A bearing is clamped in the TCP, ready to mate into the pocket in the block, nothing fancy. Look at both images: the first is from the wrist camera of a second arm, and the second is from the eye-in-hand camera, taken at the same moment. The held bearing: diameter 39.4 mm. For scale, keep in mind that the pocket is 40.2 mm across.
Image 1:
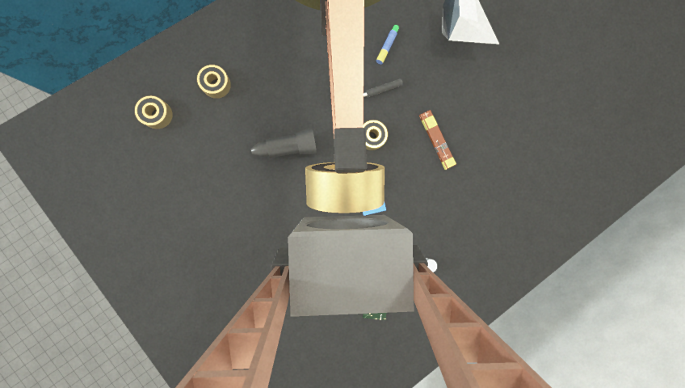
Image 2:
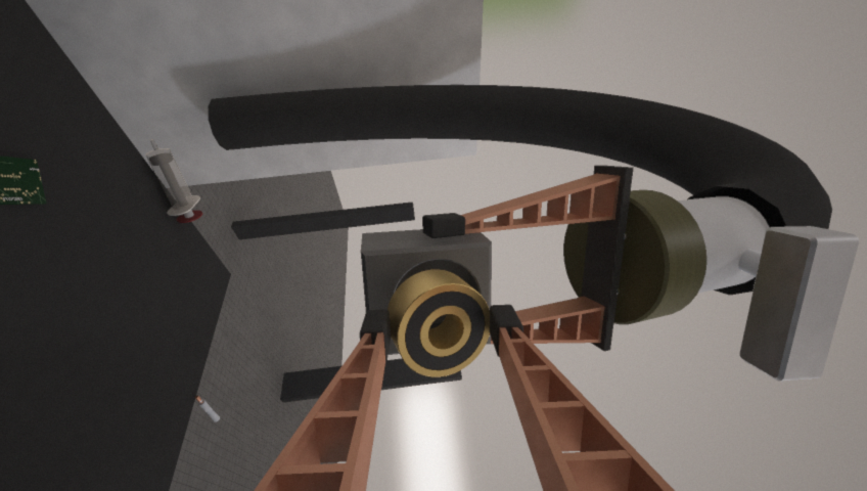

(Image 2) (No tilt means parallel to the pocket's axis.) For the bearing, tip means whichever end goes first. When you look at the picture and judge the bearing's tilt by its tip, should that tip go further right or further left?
The tip should go further right.
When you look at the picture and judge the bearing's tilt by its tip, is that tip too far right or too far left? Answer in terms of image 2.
The tip is too far left.
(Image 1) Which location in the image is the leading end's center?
(345,201)
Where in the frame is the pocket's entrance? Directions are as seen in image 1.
(346,222)
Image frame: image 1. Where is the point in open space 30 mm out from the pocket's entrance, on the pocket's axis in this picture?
(345,162)
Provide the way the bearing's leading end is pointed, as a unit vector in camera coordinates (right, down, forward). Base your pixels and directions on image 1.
[0.01, 0.97, 0.23]
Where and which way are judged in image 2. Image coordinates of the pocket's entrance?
(437,301)
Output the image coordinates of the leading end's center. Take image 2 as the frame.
(430,313)
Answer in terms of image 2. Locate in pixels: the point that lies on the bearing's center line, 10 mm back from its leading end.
(439,322)
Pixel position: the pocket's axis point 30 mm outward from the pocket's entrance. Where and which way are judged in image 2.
(450,333)
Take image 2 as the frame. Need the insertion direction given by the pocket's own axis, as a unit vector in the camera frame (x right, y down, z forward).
[-0.15, -0.27, 0.95]
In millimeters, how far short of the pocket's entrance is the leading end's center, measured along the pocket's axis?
10 mm
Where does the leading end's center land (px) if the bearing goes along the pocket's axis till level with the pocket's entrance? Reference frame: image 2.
(427,303)
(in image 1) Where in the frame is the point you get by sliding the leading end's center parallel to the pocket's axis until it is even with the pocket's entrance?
(345,221)
